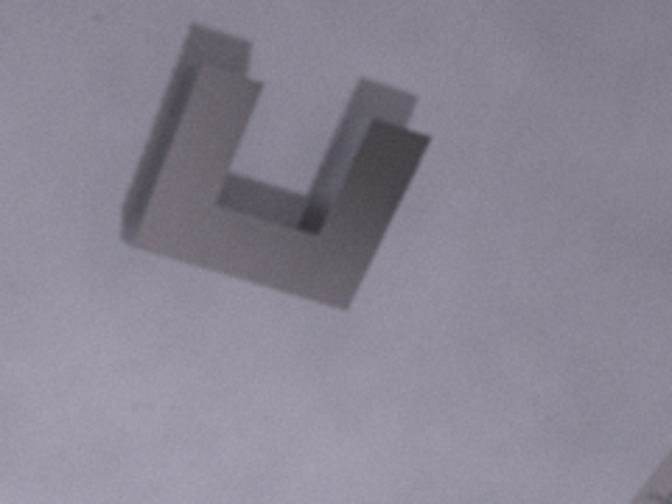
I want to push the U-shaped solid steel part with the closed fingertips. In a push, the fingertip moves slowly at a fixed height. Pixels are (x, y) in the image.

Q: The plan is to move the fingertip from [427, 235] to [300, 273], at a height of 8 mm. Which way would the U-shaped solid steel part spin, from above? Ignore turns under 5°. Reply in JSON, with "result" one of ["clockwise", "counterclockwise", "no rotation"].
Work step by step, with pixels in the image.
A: In the image, it goes mostly left.
The center of mass is at [262, 204].
The push's line passes below the center of mass.
Pushing left, below the center of mass, turns it clockwise.
Answer: {"result": "clockwise"}
